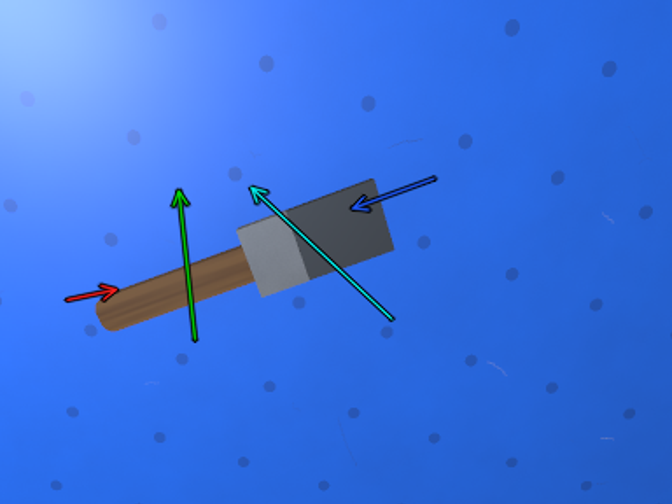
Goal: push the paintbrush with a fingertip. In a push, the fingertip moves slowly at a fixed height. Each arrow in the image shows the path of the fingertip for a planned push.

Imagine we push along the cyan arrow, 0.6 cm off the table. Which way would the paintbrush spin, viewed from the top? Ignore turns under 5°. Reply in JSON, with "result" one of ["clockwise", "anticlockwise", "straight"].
{"result": "anticlockwise"}
